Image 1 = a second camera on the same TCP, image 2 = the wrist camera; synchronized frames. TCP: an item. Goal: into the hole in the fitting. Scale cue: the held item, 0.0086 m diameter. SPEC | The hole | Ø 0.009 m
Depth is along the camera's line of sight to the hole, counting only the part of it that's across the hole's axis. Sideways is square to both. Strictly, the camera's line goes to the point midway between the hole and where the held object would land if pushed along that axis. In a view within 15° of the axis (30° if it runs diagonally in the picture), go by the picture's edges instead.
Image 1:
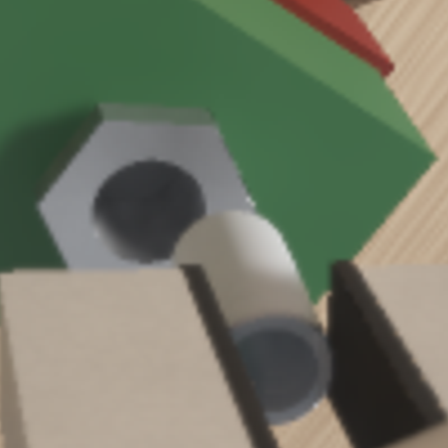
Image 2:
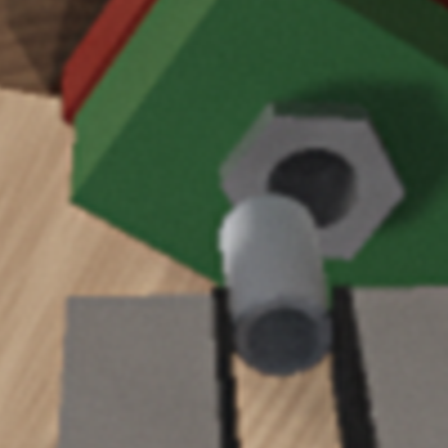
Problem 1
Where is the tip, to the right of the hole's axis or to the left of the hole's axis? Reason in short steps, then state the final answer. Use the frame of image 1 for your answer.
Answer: Tip at (229, 264), hole at (148, 212)
Gap along the axis ≈ 8.3 mm
Pushed straight in, it lands at (209, 212)
Its miss has a component of 56.7 px to the right
Scale that way ≈ 12.8 px/mm
Offset = 56.7 / 12.8 = 4.4 mm
Answer: right

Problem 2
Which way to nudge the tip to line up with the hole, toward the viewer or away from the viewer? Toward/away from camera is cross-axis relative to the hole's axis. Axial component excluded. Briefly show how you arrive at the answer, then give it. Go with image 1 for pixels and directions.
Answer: Image 1: tip at (229, 264), hole at (148, 212)
Image 2: tip at (268, 235), hole at (312, 189)
Let g be the gap along the axis, d the offset away from image 1's camera, and s the offset to the right in image 1
s ≈ 4.4 mm
In image 1 it looks 5.4 mm out along the axis: 0.48 g + 0.88 d - 0.03 s = 5.4
In image 2 it looks 3.5 mm out along the axis: 0.5 g - 0.85 d + 0.17 s = 3.5
Solving: g = 8.4 mm, d = 1.7 mm
Answer: toward
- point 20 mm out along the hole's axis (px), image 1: (193, 348)
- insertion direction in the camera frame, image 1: [-0.04, -0.31, 0.95]
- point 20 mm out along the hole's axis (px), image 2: (332, 306)
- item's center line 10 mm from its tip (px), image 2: (277, 299)
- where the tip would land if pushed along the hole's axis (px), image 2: (263, 189)

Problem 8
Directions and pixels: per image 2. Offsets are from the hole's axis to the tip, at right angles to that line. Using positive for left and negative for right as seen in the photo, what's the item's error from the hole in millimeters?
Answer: +4.7 mm
